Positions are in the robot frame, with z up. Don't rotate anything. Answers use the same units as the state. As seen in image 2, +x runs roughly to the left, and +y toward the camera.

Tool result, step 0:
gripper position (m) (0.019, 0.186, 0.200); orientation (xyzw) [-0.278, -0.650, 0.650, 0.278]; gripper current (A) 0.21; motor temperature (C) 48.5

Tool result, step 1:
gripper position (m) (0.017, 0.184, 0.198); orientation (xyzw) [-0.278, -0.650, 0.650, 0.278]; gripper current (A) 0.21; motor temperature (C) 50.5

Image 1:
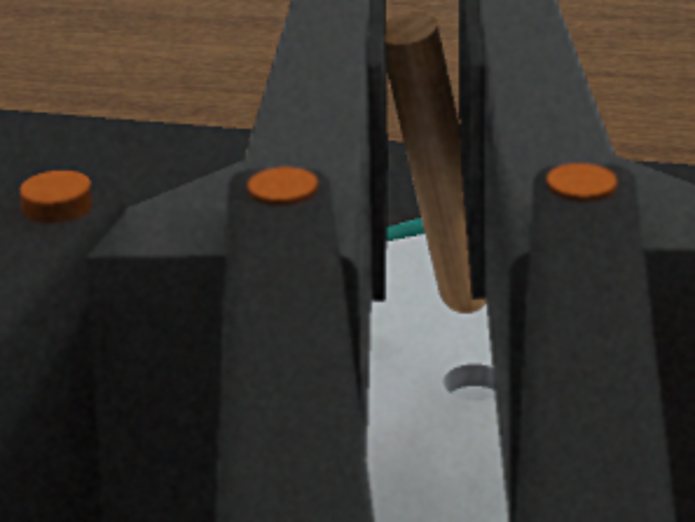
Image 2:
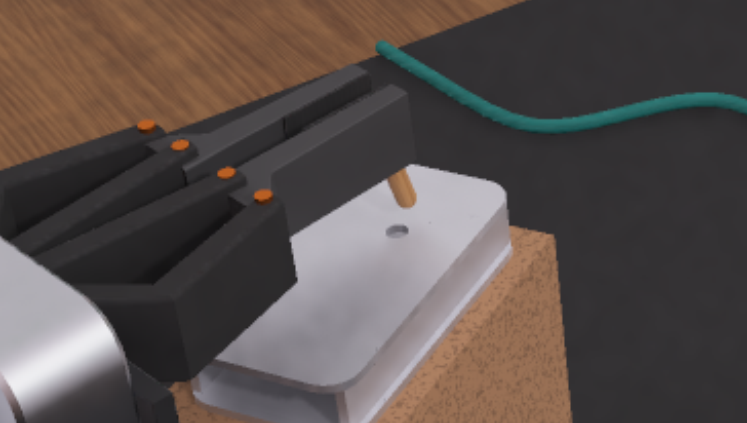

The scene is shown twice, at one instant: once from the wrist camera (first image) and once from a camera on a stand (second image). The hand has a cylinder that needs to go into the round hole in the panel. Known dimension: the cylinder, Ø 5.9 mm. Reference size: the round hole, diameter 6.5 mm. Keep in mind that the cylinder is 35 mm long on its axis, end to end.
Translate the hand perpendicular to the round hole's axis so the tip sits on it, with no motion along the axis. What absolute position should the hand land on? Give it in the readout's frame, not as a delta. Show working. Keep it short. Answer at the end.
Now at (0.017, 0.184, 0.198)
Move by (0.004, 0.004, 0.000)
x: 0.017 + 0.004 = 0.021
y: 0.184 + 0.004 = 0.188
z: 0.198 + 0.000 = 0.198
Answer: (0.021, 0.188, 0.198)

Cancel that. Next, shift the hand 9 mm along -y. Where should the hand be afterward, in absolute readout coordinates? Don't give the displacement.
(0.017, 0.175, 0.198)

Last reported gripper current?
0.21 A
